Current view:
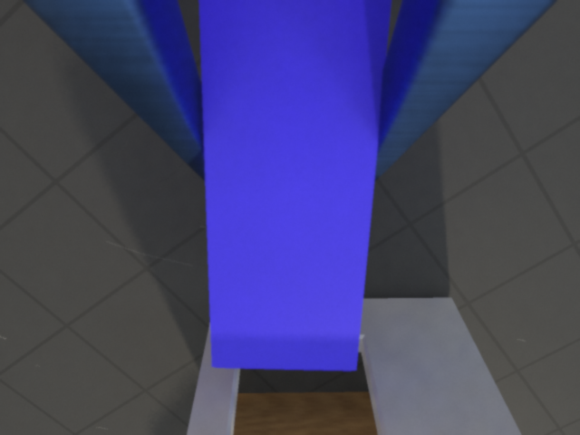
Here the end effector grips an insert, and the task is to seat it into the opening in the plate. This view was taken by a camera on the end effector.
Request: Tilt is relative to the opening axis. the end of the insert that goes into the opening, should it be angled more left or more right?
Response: right

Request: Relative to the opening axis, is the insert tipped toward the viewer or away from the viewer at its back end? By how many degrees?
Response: Away, 5°

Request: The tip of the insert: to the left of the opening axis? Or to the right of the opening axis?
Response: Left

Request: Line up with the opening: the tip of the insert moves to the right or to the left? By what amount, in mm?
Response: Right, 5.0 mm

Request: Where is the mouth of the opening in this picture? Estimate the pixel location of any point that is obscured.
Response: (303, 382)

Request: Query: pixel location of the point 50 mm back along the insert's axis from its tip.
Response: (290, 133)

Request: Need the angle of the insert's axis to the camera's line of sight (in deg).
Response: 56°

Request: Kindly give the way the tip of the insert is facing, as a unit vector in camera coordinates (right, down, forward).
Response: [-0.03, 0.93, 0.37]

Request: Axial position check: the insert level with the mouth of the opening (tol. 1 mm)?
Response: No

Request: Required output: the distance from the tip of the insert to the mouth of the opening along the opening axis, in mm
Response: 17.4 mm

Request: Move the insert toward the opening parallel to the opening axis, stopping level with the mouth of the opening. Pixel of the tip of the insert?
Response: (285, 383)

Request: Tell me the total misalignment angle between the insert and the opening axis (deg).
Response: 5°
